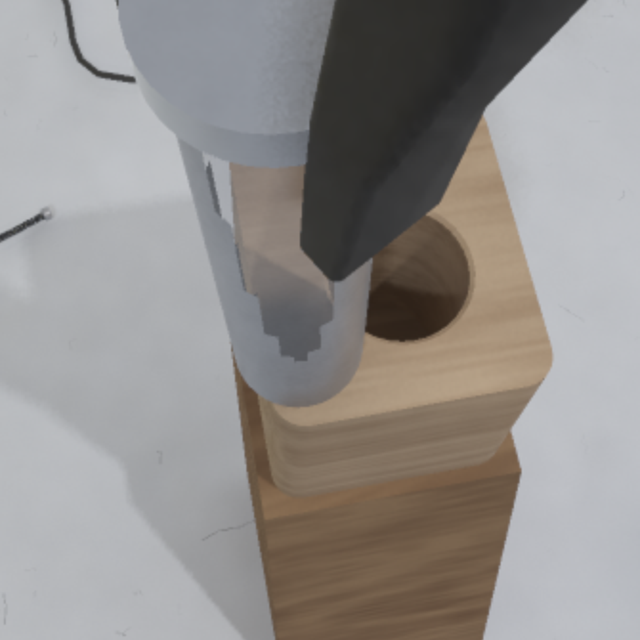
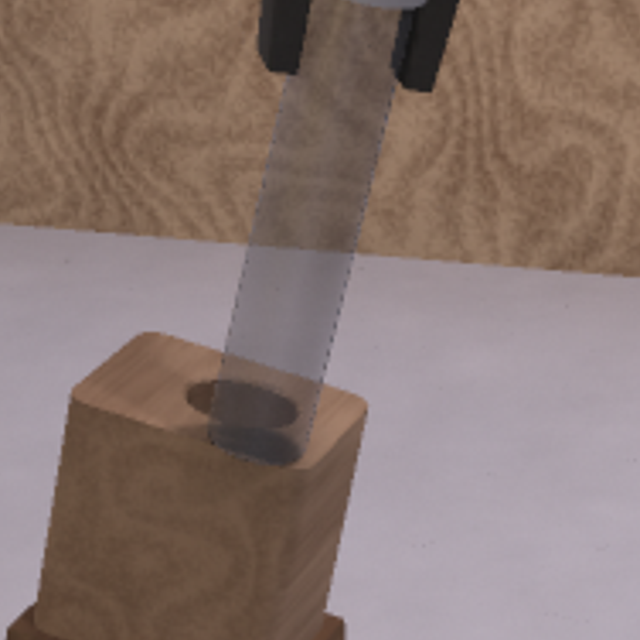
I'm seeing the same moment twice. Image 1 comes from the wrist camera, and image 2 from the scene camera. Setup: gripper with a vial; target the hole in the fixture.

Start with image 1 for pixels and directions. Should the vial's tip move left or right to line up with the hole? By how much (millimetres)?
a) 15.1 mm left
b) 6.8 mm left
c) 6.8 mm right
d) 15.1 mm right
d
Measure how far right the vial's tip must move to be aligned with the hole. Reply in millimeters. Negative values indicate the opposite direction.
15.1
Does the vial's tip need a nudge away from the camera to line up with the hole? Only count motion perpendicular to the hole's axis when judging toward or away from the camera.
Yes
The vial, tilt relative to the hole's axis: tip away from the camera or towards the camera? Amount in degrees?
4 degrees away
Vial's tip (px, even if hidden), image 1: (298, 344)
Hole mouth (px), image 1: (399, 271)
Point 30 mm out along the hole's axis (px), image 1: (417, 197)
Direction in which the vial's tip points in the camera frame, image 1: [0.01, 0.41, 0.91]
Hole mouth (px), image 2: (242, 401)
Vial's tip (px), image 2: (255, 442)
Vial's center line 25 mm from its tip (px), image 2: (280, 338)
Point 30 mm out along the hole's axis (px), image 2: (266, 275)
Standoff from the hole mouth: 0.8 mm
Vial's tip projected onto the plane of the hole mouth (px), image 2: (255, 445)
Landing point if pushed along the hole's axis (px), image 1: (298, 345)
